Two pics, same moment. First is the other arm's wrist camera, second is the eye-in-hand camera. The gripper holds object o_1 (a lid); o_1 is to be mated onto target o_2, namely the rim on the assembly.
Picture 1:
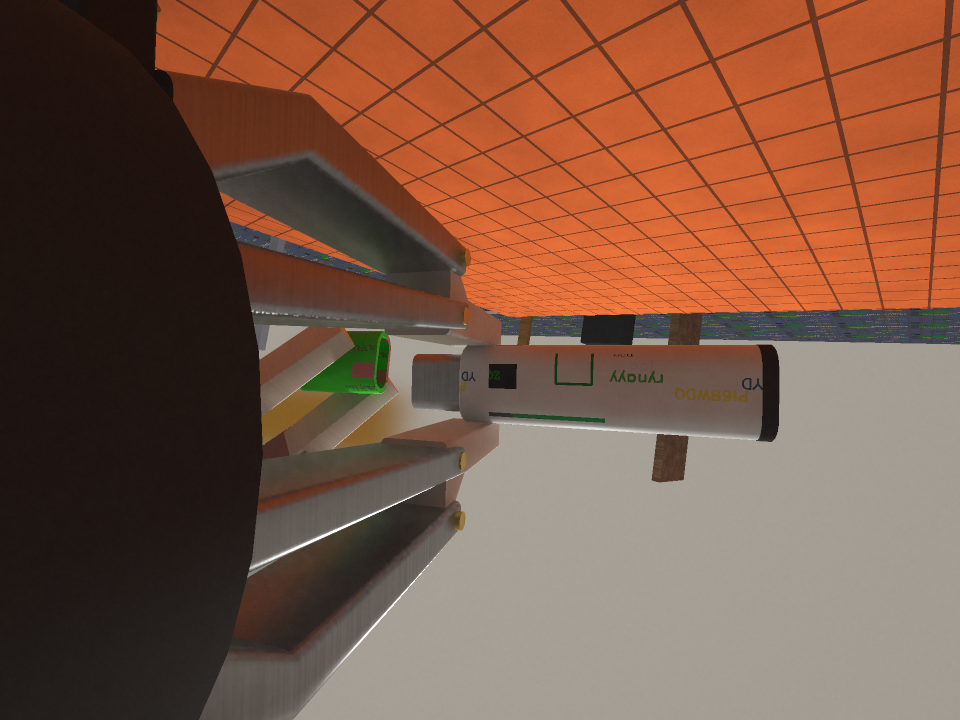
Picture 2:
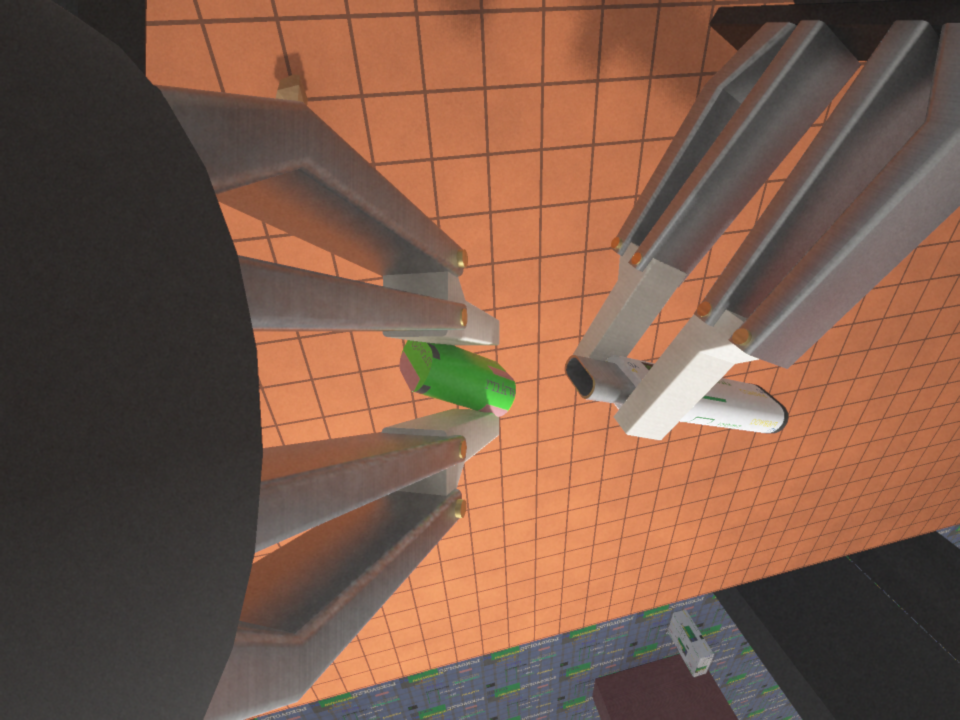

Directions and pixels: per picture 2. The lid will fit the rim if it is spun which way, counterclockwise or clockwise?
clockwise

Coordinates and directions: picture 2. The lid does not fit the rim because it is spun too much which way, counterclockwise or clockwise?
counterclockwise

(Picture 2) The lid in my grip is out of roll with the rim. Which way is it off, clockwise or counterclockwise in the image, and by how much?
Counterclockwise, by 12°.

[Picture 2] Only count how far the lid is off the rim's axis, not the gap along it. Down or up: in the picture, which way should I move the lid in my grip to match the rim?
up

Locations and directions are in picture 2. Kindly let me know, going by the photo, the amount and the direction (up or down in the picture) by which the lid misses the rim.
Down, 9.1 mm

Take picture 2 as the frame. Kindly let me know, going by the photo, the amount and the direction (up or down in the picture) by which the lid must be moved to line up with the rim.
Up, 9.1 mm

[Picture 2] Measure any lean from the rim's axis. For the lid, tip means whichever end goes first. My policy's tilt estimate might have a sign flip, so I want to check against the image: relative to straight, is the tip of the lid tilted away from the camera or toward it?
The tip is tilted away from the camera.

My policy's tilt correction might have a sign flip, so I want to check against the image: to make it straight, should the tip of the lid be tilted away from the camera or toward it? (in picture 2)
The tip should be tilted toward the camera.

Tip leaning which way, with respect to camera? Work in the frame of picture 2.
Away from the camera.

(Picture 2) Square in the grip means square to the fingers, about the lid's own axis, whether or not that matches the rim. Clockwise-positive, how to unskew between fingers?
-27°

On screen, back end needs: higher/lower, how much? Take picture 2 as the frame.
Lower, 9°

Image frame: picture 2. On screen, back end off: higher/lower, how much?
Higher, 9°

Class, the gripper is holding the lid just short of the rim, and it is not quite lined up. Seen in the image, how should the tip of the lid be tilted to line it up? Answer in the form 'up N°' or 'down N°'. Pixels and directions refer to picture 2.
up 9°

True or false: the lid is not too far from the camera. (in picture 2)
False

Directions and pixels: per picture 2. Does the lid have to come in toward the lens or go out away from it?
in
